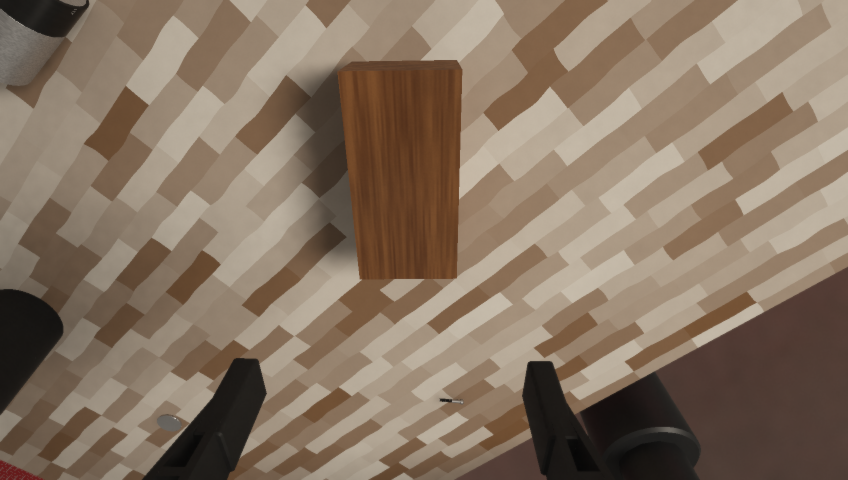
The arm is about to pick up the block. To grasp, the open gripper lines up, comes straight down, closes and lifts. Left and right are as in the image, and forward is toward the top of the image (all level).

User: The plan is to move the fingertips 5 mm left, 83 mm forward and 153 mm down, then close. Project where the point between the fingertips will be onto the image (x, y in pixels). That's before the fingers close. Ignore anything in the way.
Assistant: (400, 46)

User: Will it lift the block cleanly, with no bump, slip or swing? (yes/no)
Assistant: no

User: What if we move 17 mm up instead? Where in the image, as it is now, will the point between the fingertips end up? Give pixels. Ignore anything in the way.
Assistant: (389, 425)

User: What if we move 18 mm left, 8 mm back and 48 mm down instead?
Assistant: (359, 303)

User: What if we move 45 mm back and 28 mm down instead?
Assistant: (402, 403)

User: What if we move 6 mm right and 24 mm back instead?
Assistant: (414, 429)
